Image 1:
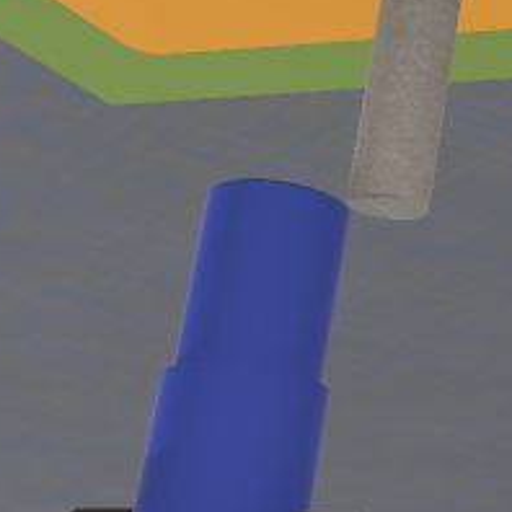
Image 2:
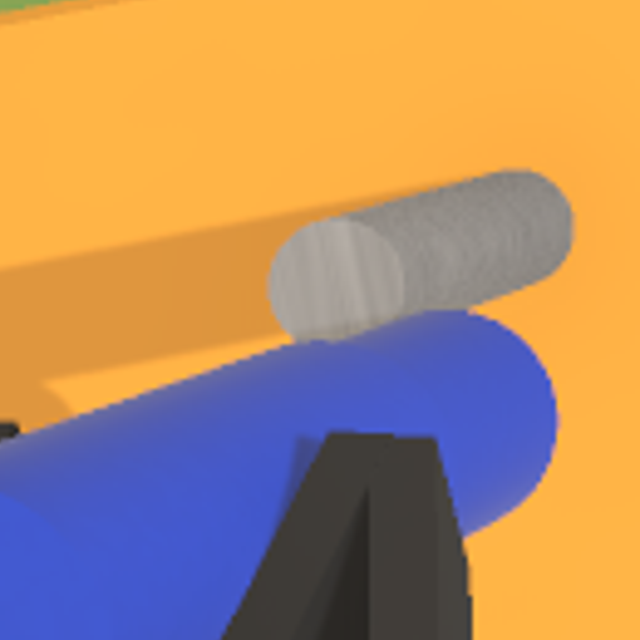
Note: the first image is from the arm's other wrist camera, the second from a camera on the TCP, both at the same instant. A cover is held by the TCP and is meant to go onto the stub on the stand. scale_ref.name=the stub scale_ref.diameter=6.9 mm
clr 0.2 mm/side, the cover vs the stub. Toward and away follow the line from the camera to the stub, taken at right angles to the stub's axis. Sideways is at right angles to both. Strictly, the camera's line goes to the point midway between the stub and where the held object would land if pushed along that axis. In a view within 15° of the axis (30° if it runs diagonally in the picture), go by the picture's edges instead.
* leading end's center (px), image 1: (281, 201)
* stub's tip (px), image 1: (387, 206)
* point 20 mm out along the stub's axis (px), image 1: (350, 429)
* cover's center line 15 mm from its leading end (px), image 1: (248, 374)
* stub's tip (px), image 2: (336, 286)
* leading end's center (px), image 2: (448, 419)
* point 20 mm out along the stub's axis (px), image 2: (157, 345)
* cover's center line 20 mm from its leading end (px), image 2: (280, 497)
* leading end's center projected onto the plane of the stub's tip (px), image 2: (463, 412)
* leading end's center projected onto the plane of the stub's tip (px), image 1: (285, 177)
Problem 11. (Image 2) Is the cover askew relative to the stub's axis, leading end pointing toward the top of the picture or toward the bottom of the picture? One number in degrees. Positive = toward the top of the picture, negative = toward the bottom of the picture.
0
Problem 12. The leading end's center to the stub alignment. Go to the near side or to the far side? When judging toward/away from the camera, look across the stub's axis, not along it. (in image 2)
far side
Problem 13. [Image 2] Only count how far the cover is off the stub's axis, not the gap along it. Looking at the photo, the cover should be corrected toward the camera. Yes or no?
No
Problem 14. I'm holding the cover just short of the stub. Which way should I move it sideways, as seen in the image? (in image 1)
Right.
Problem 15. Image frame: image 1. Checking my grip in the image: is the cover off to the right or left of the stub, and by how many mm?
Left, 8.4 mm
